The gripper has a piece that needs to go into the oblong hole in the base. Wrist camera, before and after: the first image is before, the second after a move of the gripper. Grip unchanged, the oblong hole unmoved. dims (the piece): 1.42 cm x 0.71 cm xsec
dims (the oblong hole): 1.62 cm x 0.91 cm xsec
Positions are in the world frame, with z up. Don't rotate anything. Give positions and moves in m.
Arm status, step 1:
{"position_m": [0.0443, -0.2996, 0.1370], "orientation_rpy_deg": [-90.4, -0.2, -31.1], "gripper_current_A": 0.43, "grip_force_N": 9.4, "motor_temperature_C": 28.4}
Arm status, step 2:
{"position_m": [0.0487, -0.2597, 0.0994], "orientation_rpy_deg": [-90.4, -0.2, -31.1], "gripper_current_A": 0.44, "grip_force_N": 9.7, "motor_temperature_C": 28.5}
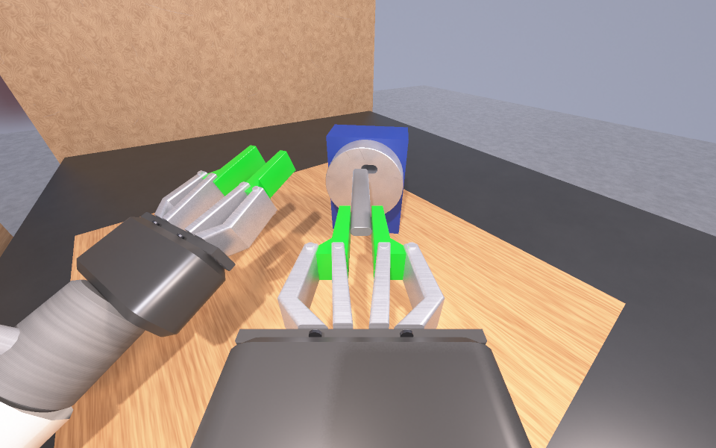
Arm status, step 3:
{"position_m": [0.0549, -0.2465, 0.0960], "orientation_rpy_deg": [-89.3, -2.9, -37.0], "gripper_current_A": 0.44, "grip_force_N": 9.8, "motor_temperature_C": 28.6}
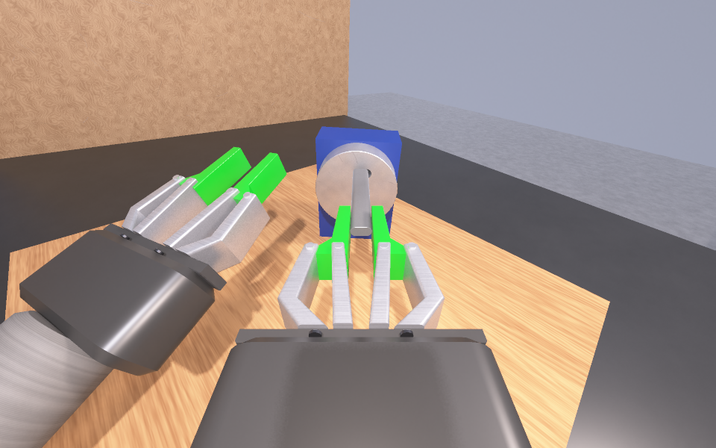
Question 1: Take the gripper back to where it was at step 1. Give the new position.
[0.0443, -0.2996, 0.1370]
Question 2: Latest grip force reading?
9.8 N
